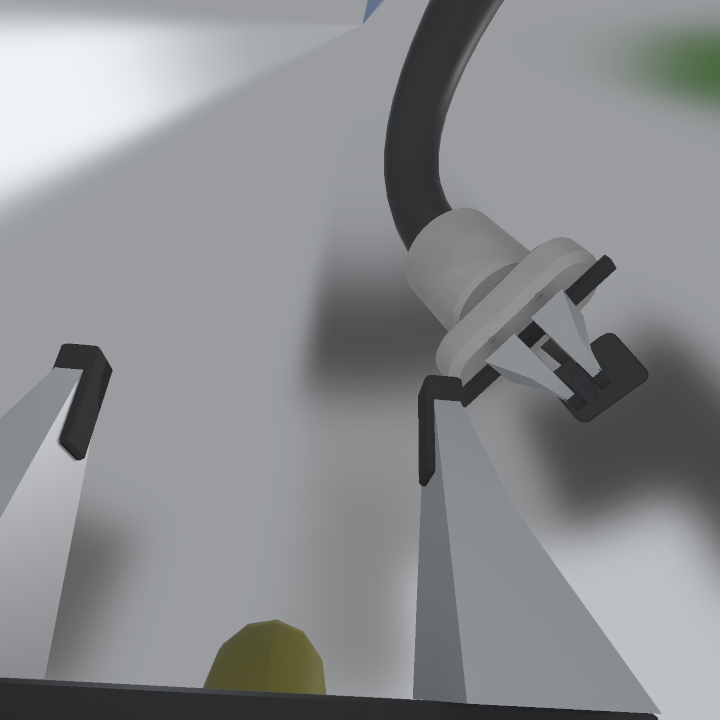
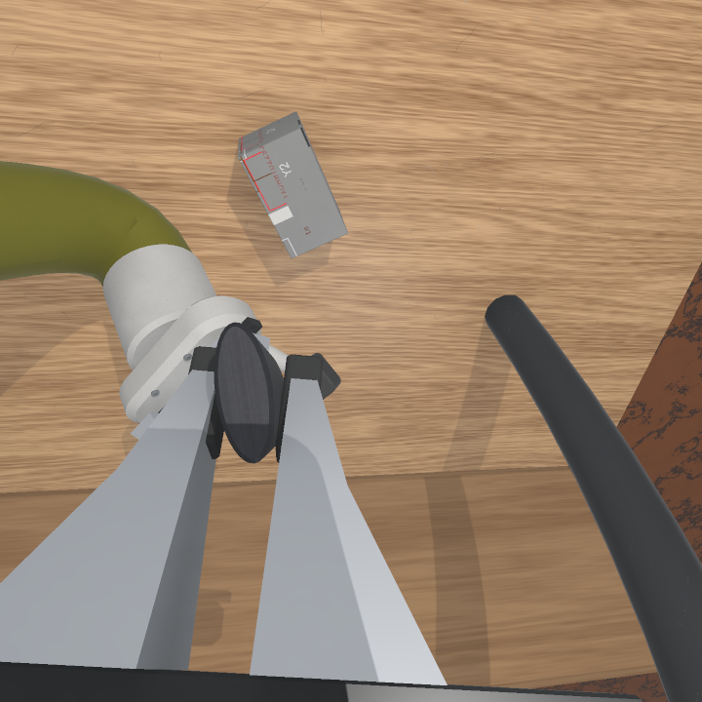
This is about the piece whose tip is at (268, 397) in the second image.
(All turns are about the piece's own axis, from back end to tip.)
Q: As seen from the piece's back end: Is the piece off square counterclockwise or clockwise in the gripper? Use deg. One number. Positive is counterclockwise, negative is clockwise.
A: 14.2
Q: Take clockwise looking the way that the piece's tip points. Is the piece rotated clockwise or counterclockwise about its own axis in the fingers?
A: Counterclockwise
